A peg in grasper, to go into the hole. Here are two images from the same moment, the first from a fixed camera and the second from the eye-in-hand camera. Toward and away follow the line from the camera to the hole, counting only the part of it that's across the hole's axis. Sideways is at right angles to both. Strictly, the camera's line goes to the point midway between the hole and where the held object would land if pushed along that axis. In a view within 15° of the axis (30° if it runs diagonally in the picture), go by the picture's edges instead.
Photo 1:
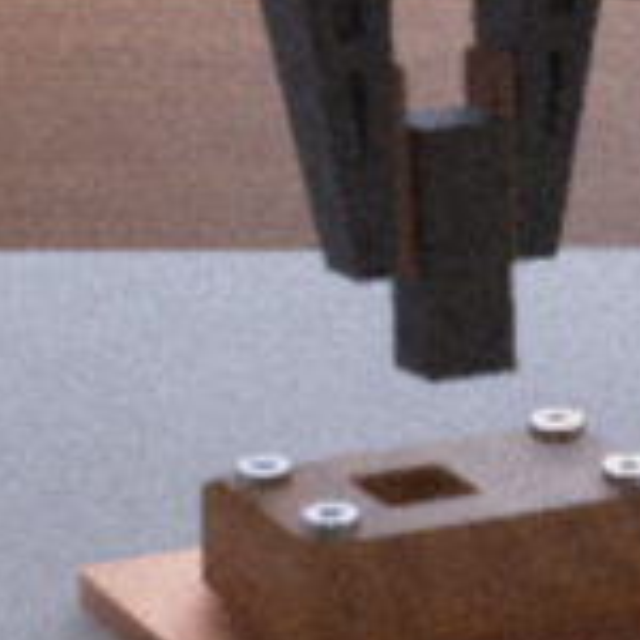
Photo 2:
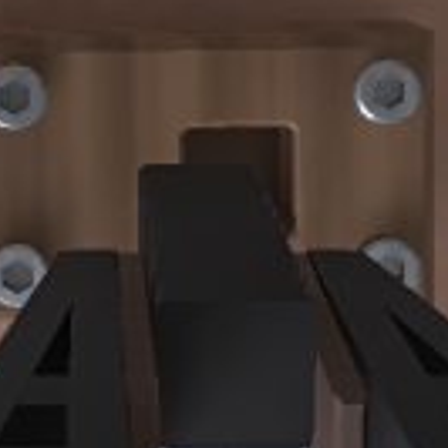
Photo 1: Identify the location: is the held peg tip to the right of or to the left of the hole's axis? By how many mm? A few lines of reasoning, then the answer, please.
Tip at [455, 368], hole at [414, 485]
Gap along the axis ≈ 12.7 mm
Pushed straight in, it lands at [455, 477]
Its miss has a component of 41.4 px right
Scale that way ≈ 8.94 px/mm
Offset = 41.4 / 8.94 = 4.6 mm
Answer: right, 4.6 mm
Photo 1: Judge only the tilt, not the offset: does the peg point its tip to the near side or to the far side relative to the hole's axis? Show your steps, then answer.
If it were straight, the peg would be seen about 72° from end-on
It's seen about 77° from end-on
Its tail end leans 77 - 72 = 5° to the far side, so its tip points to the near side
Answer: near side
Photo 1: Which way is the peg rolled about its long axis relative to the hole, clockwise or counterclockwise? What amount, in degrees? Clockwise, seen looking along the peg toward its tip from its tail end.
clockwise, 1°
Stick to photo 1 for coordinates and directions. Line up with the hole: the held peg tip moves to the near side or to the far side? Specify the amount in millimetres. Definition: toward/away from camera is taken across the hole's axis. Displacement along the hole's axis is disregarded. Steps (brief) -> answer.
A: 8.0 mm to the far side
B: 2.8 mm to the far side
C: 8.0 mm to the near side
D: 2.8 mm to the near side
Photo 1: tip at [455, 368], hole at [414, 485]
Photo 2: tip at [198, 222], hole at [239, 182]
Let g be the gap along the axis, d the offset away from photo 1's camera, and s the offset to the right in photo 1
s ≈ 4.6 mm
In photo 1 it looks 12.9 mm out along the axis: 0.95 g + 0.33 d = 12.9
In photo 2 it looks -5.0 mm across the axis (right is positive): -0.79 d - 0.61 s = -5.0
Solving: g = 12.6 mm, d = 2.8 mm
Answer: D
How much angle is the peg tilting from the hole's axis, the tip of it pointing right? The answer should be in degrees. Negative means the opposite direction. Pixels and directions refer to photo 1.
2
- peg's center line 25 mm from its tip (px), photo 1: [447, 148]
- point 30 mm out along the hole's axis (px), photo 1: [413, 227]
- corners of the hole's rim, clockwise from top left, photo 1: [347, 478], [437, 463], [481, 492], [390, 507]
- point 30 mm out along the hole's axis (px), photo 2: [289, 276]
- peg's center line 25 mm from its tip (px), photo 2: [229, 351]
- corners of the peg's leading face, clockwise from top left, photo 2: [138, 164], [259, 164], [257, 278], [137, 279]
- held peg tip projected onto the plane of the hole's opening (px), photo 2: [186, 187]
